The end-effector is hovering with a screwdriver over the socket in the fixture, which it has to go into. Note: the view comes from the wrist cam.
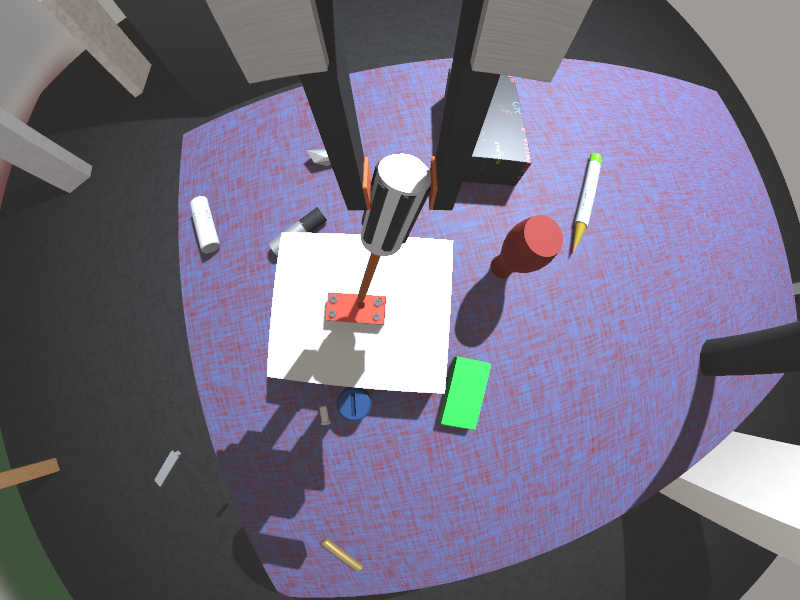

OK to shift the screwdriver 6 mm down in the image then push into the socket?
Not yet. Tilt the screwdriver's rear end 14.5° left and 15.7° down in the image, pivoting on its tip. Roll it 3.7° clockwise, as seen from its rear end. Then make that move, and push it straight in.
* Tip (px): (361,297)
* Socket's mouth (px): (360,305)
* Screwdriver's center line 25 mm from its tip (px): (365,284)
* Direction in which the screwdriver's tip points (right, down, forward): [-0.24, 0.38, 0.89]
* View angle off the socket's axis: 9.6°

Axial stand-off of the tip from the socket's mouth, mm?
Unclear from nearly end-on: about 0 to 17 mm. A side view would help.
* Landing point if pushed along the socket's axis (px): (361,297)
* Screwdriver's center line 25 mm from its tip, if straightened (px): (356,293)
